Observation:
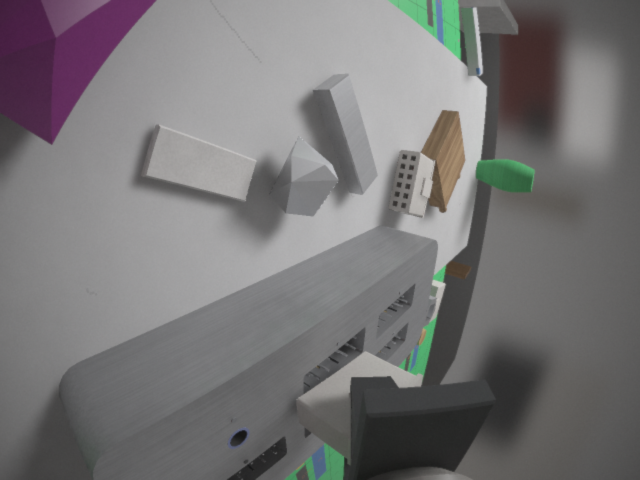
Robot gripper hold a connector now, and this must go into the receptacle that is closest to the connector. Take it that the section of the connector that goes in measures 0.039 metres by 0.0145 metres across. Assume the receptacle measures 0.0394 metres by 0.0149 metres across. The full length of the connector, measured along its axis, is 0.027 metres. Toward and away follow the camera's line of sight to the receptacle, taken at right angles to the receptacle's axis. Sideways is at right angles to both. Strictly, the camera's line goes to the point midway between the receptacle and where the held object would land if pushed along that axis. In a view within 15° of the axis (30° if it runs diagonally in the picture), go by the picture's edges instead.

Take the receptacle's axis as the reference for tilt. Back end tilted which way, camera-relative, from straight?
Toward the camera.
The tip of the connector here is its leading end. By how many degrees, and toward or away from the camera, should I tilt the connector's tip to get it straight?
7 degrees, toward the camera.
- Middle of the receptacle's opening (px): (337, 363)
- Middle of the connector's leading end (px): (334, 386)
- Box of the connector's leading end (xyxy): [295, 349, 366, 424]
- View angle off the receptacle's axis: 65°
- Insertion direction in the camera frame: [-0.76, -0.25, 0.60]
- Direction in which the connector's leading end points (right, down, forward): [-0.70, -0.20, 0.69]
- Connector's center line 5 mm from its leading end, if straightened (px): (344, 392)
